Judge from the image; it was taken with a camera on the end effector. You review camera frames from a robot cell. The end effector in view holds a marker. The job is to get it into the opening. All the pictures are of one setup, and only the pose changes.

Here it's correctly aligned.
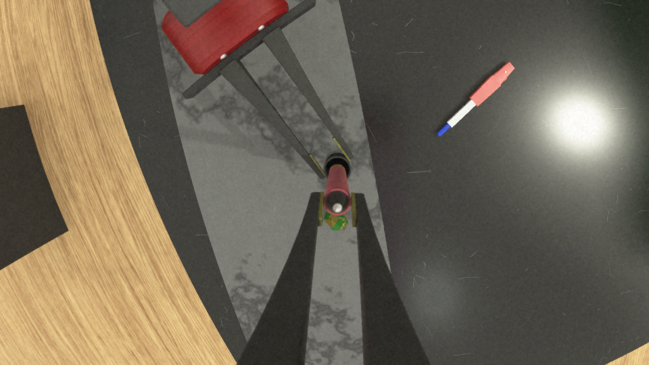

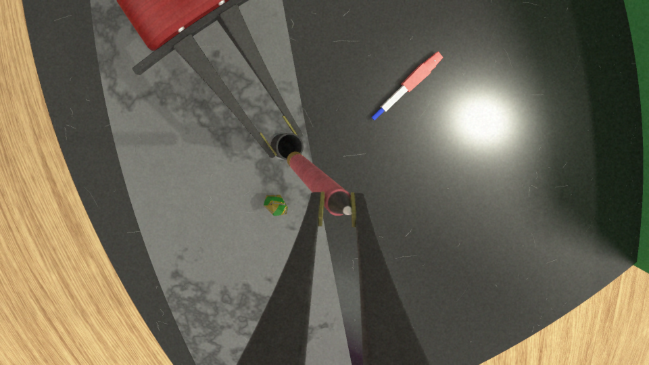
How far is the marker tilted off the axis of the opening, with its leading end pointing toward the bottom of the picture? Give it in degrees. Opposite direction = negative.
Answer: -6

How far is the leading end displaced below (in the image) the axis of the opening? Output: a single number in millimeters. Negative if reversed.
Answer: +8.9

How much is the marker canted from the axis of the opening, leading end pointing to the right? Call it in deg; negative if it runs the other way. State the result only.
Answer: 0
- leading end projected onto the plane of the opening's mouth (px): (290, 158)

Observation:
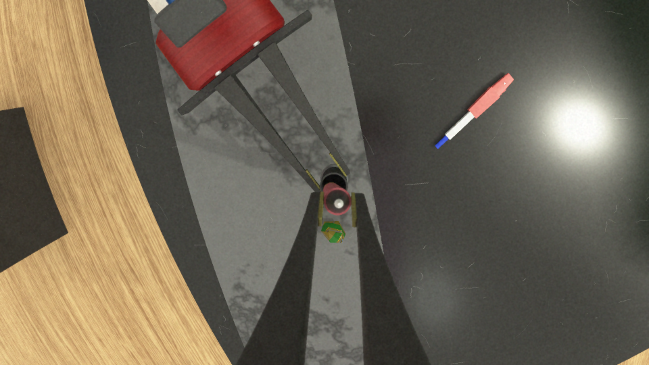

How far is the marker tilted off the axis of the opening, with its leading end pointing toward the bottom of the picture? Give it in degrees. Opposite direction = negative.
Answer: +7

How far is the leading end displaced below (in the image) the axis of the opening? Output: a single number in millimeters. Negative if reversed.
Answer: +1.0

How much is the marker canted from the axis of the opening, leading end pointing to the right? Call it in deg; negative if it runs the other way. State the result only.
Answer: -2
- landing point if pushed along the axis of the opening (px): (331, 187)

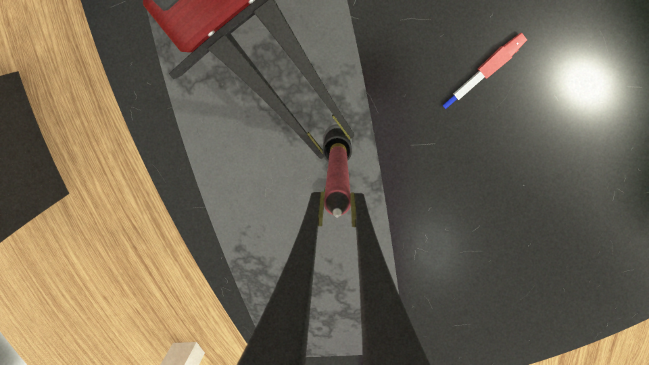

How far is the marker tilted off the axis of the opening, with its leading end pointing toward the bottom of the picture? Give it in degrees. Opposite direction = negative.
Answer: 0

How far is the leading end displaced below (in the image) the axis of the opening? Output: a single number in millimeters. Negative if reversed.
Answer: 0.0

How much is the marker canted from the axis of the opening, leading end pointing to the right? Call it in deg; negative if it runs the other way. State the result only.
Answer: 0
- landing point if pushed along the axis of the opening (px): (338, 150)

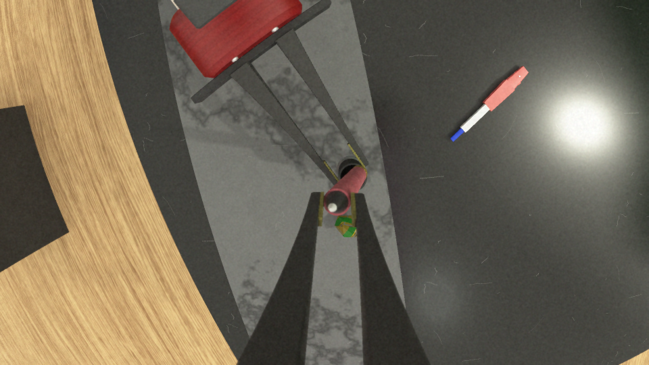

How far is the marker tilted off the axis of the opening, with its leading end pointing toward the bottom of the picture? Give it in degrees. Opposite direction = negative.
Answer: 0

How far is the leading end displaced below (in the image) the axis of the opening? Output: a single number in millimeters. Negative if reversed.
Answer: -4.0

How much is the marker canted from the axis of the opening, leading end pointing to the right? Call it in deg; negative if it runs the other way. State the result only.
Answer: +9
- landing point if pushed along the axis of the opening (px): (358, 172)

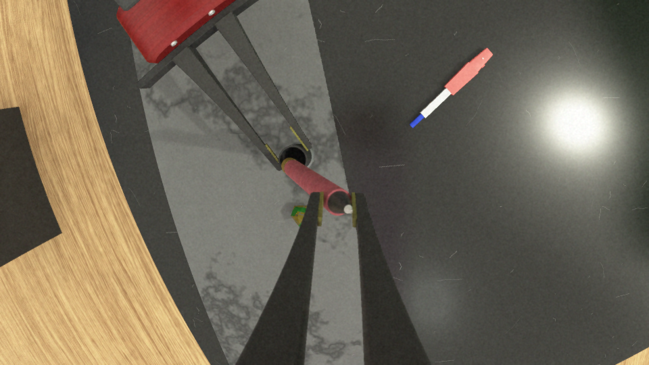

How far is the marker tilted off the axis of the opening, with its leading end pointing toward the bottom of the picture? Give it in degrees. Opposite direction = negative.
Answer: -4

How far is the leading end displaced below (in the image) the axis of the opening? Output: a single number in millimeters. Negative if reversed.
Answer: +3.9

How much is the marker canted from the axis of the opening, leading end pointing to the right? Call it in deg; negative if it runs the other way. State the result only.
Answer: -19
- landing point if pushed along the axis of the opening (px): (289, 165)

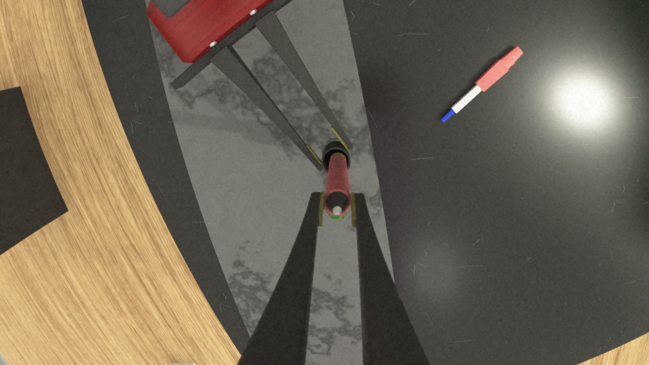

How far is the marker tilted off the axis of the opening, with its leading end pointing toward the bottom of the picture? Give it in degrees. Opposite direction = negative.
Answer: 0

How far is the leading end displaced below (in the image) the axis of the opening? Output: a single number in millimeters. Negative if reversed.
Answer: -1.2

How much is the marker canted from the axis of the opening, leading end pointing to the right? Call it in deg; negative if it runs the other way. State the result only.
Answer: 0
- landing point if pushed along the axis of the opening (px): (338, 160)

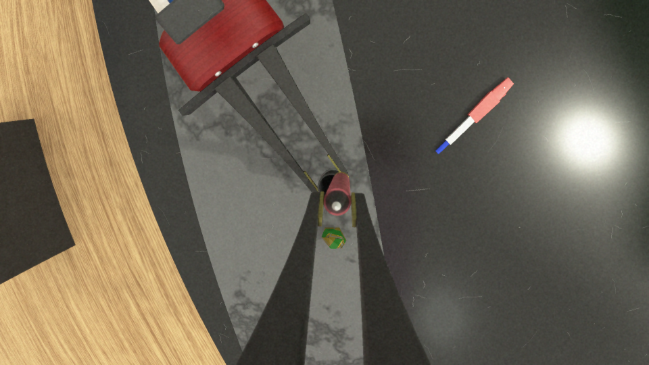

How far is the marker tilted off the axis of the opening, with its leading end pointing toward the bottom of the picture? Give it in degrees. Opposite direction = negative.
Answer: 0

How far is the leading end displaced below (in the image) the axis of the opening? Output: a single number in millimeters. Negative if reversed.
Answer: -6.7

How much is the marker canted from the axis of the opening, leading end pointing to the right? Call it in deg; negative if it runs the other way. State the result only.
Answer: 0
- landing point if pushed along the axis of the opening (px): (341, 178)
